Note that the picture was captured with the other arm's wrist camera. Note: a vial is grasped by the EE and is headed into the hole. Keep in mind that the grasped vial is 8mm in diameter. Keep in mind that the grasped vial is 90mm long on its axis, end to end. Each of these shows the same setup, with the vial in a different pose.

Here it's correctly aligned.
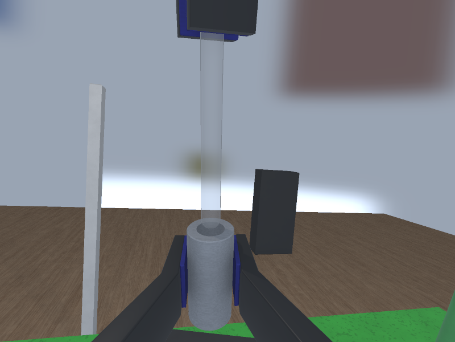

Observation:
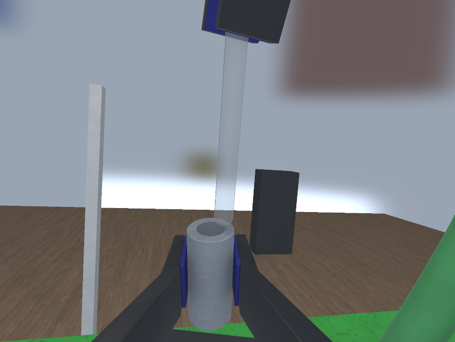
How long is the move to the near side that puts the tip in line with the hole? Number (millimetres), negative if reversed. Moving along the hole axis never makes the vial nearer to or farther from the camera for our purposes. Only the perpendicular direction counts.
+1.1
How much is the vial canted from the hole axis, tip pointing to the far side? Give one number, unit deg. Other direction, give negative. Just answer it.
-1
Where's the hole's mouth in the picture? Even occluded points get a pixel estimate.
[210, 228]
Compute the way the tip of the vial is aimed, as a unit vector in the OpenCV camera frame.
[-0.07, 0.96, 0.29]

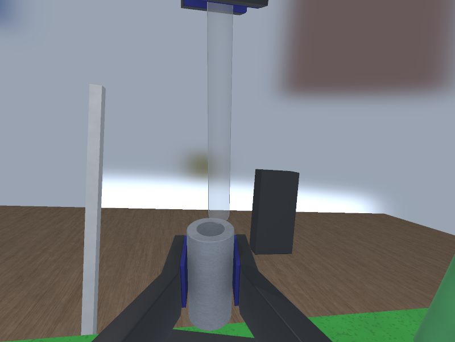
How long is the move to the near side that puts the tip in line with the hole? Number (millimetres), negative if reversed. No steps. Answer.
-8.9
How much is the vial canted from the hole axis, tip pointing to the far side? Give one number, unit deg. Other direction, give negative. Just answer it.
-2
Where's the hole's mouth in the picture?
[210, 228]
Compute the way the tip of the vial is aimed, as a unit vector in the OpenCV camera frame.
[-0.01, 0.96, 0.27]

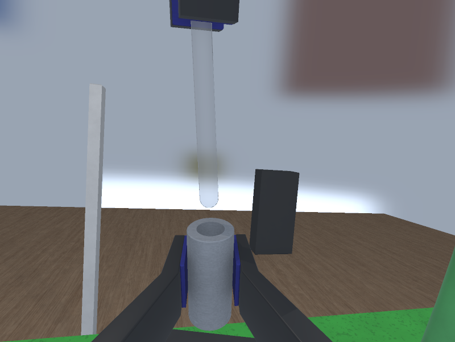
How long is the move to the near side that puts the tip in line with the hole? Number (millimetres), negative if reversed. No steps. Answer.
+3.8
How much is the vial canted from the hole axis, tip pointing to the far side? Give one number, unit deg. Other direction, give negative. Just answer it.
-9
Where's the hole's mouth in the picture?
[210, 228]
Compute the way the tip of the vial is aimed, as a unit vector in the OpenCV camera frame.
[0.03, 0.99, 0.15]

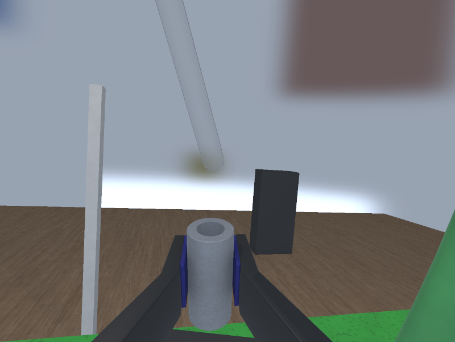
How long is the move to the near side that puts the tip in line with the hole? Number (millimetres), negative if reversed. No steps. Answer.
-4.6
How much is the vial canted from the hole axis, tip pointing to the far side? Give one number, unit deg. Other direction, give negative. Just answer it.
+4
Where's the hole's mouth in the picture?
[210, 228]
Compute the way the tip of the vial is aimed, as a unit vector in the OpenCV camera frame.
[0.24, 0.90, 0.36]

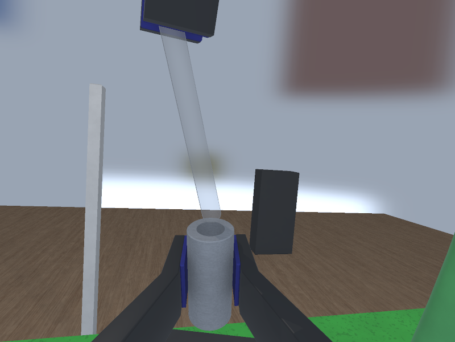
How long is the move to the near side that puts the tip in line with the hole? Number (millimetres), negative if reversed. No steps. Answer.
+1.9
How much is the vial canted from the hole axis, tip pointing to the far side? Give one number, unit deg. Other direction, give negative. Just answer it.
+2
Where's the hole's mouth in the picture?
[210, 228]
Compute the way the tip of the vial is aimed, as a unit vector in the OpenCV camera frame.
[0.17, 0.93, 0.34]

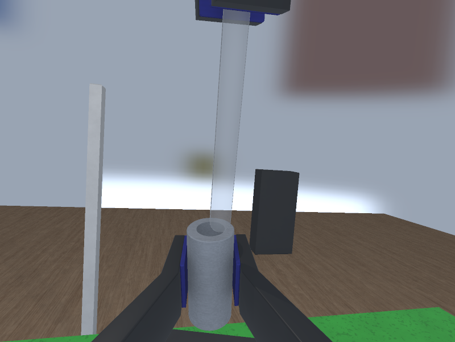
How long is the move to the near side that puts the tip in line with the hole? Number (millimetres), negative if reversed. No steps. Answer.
-9.2
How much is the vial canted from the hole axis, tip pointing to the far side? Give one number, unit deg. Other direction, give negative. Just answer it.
+2
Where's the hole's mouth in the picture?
[210, 228]
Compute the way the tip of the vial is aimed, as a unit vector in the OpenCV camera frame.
[-0.08, 0.94, 0.33]

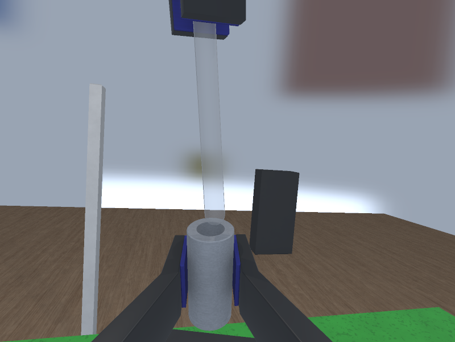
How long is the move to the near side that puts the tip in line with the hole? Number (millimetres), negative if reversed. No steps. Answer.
-5.7
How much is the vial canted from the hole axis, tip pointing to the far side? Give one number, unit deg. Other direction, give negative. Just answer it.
-9
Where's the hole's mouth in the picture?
[210, 228]
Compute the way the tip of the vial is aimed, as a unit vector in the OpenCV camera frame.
[0.05, 0.99, 0.15]
